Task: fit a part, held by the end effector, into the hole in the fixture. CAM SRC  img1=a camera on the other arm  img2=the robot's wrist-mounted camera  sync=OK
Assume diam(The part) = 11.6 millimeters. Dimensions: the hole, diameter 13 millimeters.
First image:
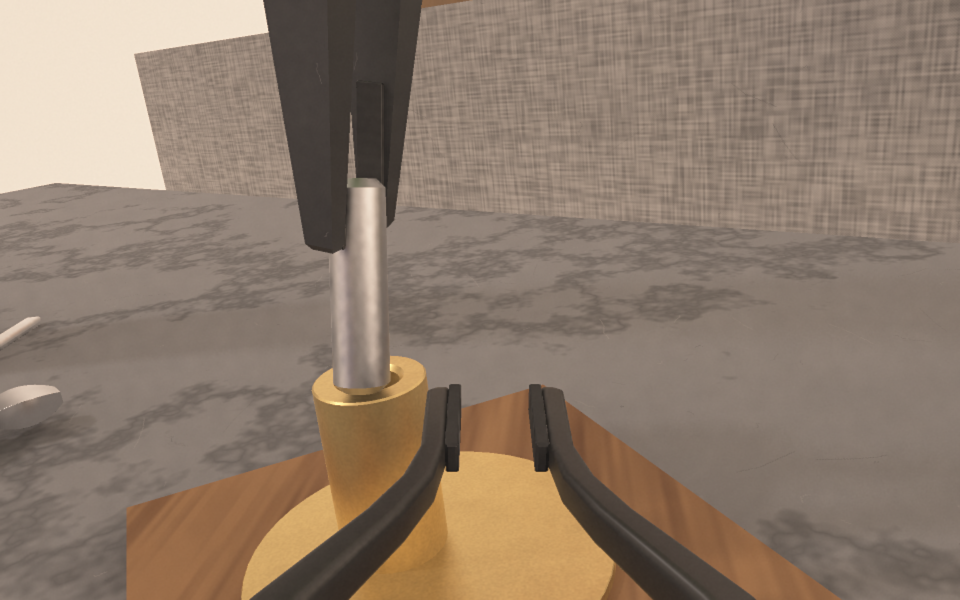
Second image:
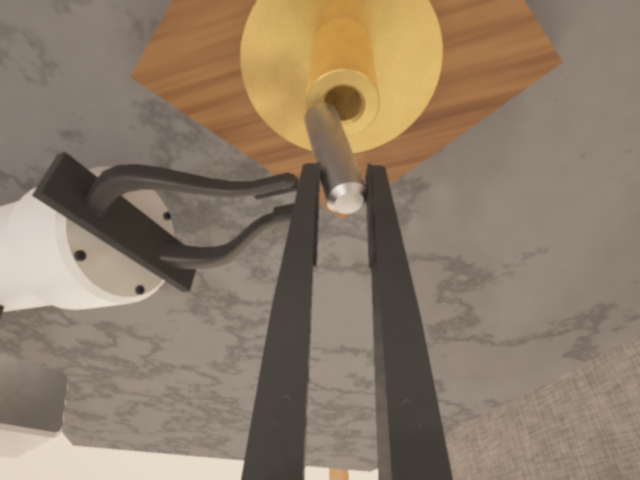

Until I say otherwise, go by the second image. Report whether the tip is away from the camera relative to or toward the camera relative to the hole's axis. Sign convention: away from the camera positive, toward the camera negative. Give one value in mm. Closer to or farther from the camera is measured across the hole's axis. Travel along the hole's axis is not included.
3.1
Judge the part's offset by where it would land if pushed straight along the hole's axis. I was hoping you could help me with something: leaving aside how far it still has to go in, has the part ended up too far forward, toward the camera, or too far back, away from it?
back
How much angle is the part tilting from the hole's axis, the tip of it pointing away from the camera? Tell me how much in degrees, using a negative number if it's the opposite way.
-1
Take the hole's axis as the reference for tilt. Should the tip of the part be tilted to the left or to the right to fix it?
The tip should be tilted to the right.
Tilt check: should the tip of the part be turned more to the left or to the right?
right
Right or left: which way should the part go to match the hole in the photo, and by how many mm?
Right, 7.6 mm
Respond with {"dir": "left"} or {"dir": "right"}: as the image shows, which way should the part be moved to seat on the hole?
{"dir": "right"}
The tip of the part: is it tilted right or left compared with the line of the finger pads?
left
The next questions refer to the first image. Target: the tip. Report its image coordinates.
(362,390)
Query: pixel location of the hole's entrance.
(369,377)
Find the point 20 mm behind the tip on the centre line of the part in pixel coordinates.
(359,293)
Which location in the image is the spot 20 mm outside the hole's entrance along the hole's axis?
(354,290)
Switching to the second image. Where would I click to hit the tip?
(320,115)
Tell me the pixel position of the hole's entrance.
(342,105)
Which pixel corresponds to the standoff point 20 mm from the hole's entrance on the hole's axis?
(343,141)
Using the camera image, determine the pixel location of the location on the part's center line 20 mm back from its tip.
(331,151)
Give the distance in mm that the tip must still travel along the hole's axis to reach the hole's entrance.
1.0 mm
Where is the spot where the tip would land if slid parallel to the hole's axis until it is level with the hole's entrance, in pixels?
(320,114)
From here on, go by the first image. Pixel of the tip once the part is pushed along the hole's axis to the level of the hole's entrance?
(363,394)
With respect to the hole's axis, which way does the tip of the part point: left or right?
left
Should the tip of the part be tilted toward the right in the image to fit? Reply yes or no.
yes
